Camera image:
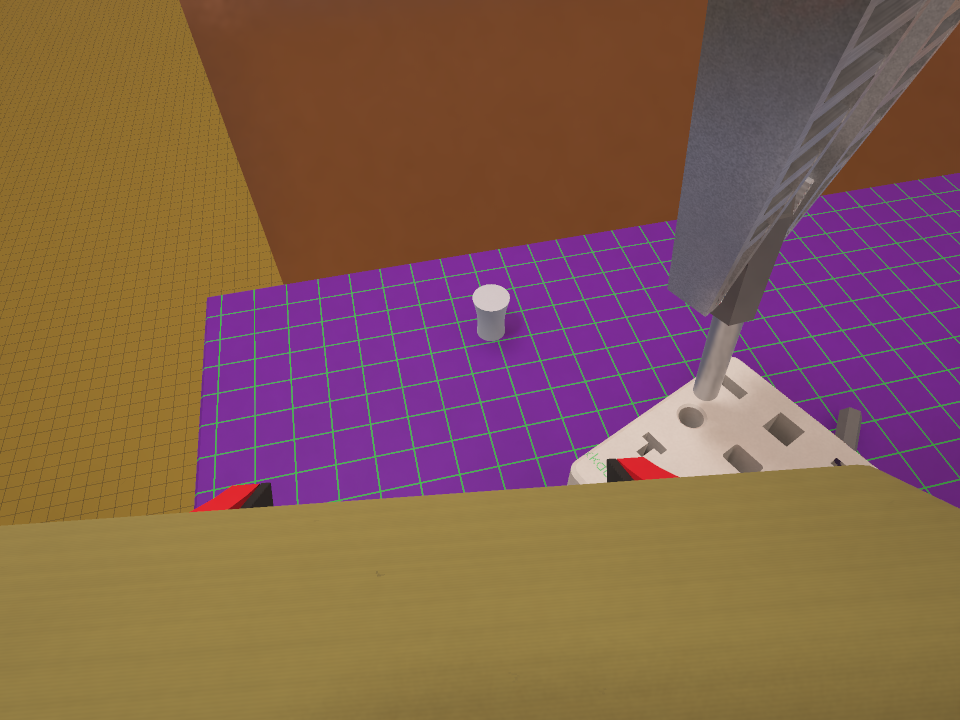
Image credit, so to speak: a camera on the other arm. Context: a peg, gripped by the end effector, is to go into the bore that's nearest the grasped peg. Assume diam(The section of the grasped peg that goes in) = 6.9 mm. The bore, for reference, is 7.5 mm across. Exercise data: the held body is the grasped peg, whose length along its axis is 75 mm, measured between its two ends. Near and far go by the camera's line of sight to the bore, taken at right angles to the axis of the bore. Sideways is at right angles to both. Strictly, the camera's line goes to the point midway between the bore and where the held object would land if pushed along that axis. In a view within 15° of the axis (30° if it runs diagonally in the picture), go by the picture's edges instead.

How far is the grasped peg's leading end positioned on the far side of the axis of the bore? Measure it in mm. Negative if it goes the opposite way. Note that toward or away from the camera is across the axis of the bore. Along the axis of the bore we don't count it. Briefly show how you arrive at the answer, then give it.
Leading end at (705, 390), bore at (691, 416)
Gap along the axis ≈ 12.4 mm
Pushed straight in, it lands at (694, 414)
Its miss has a component of 2.8 px away from the camera
Scale that way ≈ 2.65 px/mm
Offset = 2.8 / 2.65 = 1.1 mm
So: 1.1
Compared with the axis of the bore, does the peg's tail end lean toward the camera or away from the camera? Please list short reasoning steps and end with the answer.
If it were straight, the peg would be seen about 40° from end-on
It's seen about 29° from end-on
Its tail end leans 40 - 29 = 11° toward the camera, so its leading end points away from the camera
So: Toward
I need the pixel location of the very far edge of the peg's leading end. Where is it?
(710, 380)
